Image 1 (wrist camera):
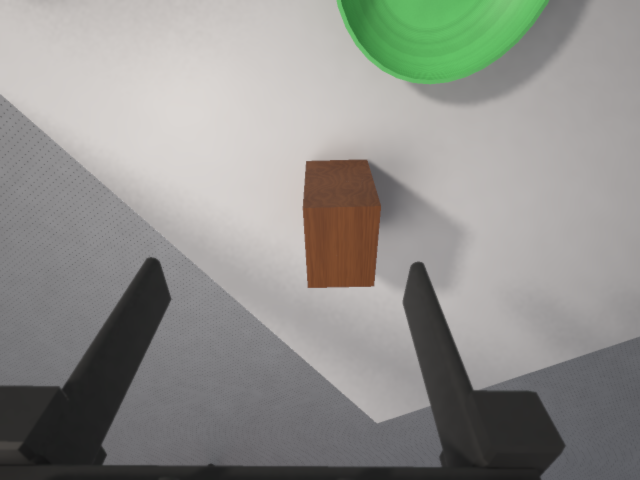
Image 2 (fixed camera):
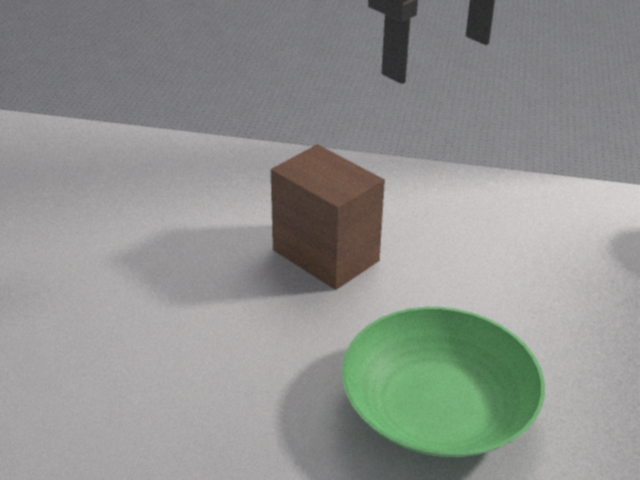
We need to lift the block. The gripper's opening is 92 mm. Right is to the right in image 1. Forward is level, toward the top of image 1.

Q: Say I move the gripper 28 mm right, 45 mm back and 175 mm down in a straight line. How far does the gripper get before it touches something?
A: All the way
